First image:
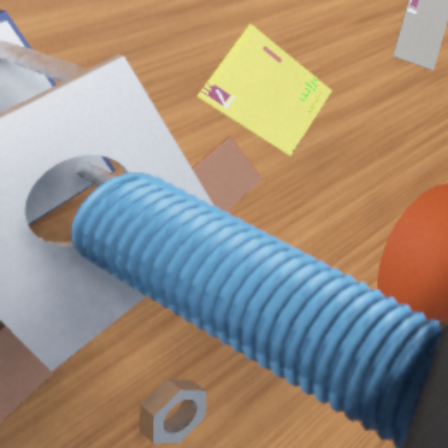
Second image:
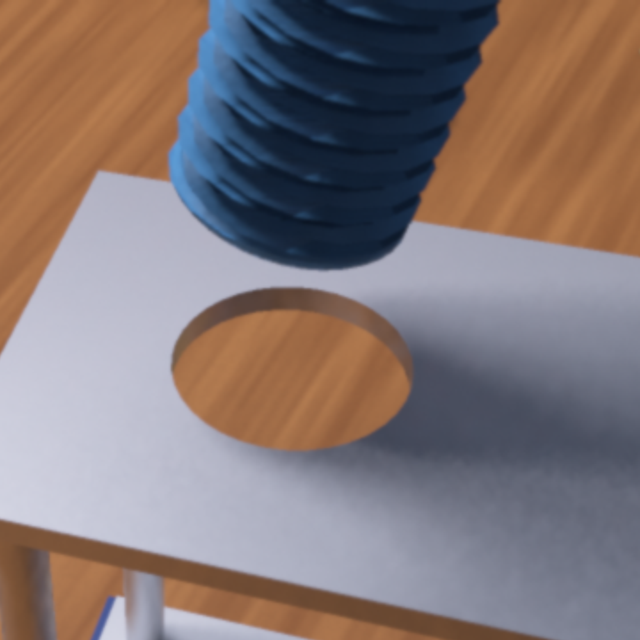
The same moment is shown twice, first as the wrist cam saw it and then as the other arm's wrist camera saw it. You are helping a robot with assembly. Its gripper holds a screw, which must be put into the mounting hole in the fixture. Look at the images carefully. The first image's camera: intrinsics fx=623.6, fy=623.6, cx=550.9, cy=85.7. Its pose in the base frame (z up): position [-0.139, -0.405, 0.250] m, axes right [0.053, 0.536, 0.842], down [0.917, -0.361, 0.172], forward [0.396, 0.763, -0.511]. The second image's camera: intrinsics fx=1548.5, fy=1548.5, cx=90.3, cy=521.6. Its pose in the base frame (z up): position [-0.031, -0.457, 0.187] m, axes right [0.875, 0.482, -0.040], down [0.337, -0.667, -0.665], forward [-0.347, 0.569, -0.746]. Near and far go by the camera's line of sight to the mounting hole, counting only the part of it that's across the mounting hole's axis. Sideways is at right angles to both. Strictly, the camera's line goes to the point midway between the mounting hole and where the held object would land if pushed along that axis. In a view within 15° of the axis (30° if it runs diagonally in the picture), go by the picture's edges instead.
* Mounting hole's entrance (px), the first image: (82, 200)
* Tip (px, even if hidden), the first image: (119, 214)
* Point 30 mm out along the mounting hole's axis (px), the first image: (152, 240)
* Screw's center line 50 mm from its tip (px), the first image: (301, 316)
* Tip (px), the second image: (288, 196)
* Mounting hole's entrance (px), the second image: (291, 364)
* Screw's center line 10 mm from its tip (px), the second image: (326, 85)
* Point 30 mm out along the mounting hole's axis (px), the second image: (315, 53)
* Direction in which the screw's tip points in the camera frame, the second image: [-0.19, 0.66, 0.73]
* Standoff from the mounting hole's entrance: 16.8 mm
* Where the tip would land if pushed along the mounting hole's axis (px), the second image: (277, 356)
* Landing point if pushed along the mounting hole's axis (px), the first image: (82, 193)
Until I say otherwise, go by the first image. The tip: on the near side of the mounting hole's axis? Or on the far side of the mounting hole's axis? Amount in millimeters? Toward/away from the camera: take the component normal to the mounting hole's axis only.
Near side, 1.1 mm
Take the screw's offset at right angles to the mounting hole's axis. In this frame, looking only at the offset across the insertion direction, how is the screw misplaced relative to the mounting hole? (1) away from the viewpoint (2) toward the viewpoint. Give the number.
2
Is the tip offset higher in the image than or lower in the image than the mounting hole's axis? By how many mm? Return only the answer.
Higher, 1.1 mm
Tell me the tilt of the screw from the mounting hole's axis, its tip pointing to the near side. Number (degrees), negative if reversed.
13
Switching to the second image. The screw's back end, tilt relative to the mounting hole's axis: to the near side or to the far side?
Far side
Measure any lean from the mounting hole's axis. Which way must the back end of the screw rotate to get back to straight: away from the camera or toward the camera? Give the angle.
Toward the camera, 2°
